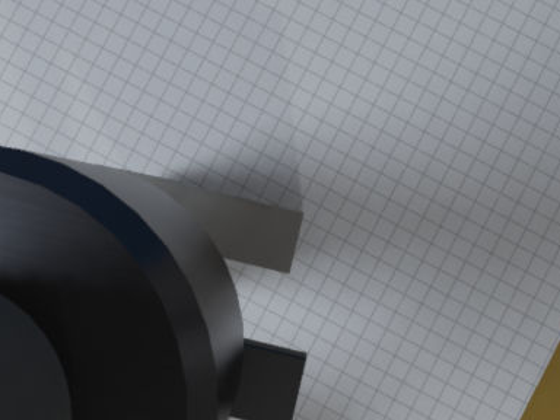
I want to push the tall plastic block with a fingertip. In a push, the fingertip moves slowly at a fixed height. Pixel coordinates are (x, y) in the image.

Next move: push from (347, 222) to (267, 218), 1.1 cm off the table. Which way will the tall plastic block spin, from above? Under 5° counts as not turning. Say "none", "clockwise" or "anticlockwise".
none
